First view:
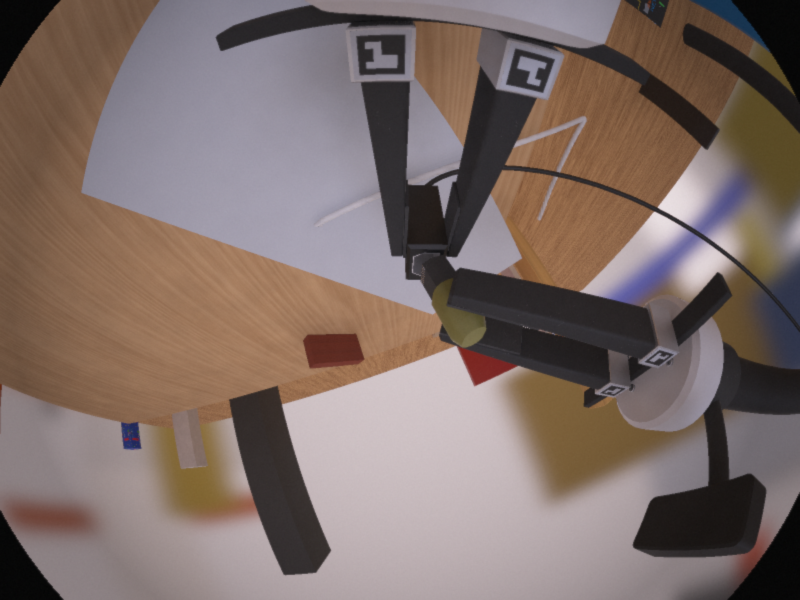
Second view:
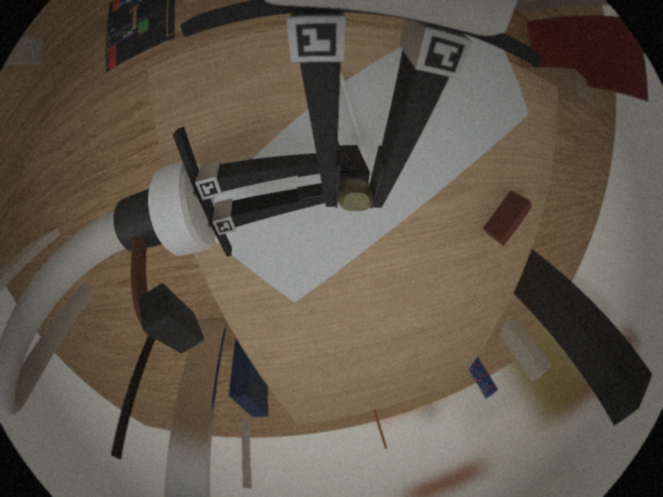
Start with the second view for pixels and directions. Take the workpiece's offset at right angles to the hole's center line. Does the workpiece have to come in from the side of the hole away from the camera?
No
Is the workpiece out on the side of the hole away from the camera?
No
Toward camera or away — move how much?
3.1 mm away from the camera.
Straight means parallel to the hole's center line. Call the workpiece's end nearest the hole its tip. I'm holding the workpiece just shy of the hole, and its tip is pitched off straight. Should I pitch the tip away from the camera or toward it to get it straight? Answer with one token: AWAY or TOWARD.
TOWARD
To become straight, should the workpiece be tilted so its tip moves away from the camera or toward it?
It should be tilted so its tip moves toward the camera.
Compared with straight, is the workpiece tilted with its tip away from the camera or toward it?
It's tilted with its tip away from the camera.
